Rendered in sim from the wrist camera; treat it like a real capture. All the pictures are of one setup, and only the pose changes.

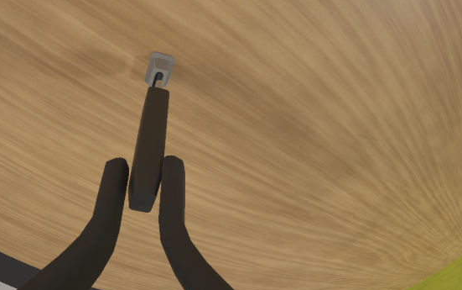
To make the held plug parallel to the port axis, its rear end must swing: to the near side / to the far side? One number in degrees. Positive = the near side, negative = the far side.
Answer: 0
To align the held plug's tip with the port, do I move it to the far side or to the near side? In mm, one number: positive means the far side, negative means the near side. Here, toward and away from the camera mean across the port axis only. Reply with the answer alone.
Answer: 1.8
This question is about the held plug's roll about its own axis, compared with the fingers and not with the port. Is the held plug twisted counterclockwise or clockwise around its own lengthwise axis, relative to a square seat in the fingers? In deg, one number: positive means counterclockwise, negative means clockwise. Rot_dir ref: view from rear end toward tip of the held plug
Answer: -22
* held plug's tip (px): [157, 89]
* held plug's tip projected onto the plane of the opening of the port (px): [159, 77]
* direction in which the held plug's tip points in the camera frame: [0.00, -0.58, 0.81]

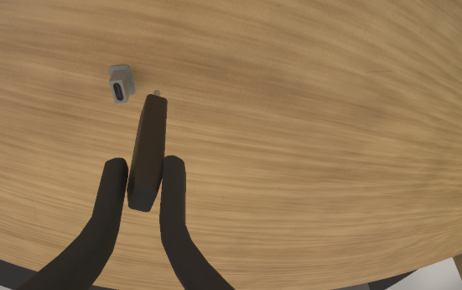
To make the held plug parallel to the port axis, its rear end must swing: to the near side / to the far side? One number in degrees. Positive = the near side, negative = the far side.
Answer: -7
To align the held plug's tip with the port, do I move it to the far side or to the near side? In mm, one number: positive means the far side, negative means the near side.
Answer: 8.9
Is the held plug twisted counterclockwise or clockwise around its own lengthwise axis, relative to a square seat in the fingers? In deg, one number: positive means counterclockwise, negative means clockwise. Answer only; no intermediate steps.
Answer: -25
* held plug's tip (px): [154, 99]
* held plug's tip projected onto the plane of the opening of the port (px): [157, 83]
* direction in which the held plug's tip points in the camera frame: [-0.03, -0.49, 0.87]
